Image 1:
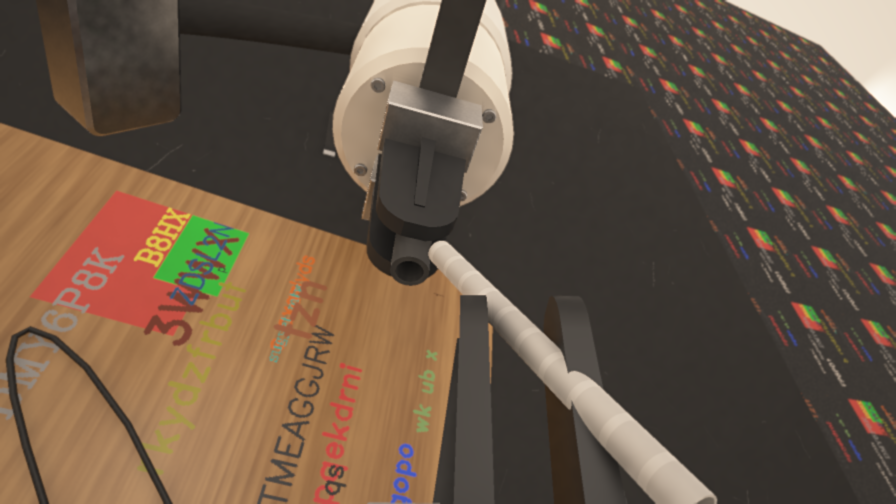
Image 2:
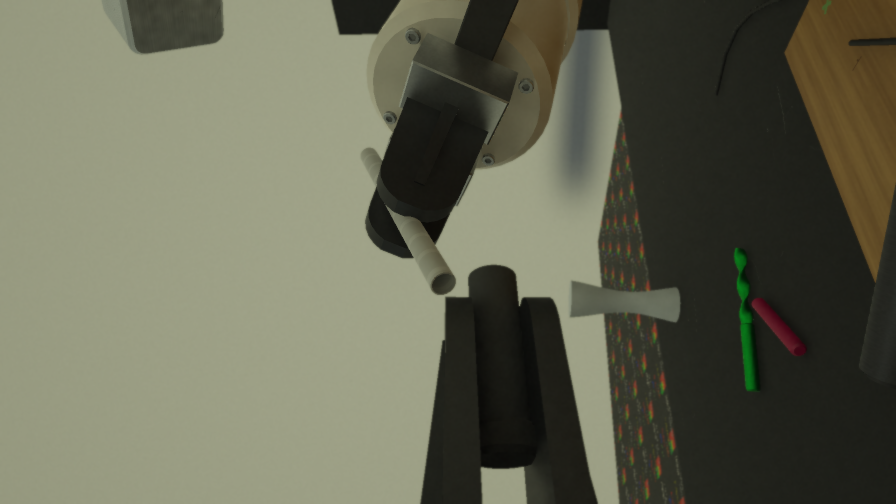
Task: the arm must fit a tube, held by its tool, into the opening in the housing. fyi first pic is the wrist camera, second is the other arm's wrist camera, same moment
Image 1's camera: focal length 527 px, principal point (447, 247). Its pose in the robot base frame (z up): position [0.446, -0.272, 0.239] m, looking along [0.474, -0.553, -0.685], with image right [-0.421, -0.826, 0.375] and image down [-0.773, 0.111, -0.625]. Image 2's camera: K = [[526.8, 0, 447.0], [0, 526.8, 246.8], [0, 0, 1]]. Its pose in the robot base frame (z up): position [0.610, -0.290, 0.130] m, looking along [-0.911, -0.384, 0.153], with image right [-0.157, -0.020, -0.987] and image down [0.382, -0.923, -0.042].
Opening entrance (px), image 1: (409, 271)
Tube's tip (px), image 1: (439, 252)
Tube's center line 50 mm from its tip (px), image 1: (559, 372)
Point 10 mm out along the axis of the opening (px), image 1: (406, 298)
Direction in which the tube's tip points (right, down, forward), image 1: [-0.41, -0.40, 0.82]
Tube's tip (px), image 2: (443, 283)
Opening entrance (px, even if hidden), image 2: (492, 278)
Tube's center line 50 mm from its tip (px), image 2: (389, 190)
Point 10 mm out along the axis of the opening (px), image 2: (489, 240)
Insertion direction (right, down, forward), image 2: [0.01, 0.81, -0.59]
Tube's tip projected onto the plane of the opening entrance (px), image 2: (443, 291)
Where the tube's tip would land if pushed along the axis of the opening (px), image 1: (440, 247)

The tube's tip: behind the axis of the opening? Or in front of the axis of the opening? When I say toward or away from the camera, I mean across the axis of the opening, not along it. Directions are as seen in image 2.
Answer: Behind

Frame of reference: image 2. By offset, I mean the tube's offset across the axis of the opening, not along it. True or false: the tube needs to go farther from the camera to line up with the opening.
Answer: False

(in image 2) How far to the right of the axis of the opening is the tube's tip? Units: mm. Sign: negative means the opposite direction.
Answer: -10.5

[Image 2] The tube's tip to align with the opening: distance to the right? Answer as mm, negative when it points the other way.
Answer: 10.5

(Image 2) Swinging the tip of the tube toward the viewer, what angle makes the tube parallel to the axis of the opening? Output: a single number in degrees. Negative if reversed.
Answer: -21

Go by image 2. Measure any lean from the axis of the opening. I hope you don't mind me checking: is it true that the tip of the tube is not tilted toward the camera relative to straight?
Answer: No

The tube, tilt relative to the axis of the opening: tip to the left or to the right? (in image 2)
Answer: Right

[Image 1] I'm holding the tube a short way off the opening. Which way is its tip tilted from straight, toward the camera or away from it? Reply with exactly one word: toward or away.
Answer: away
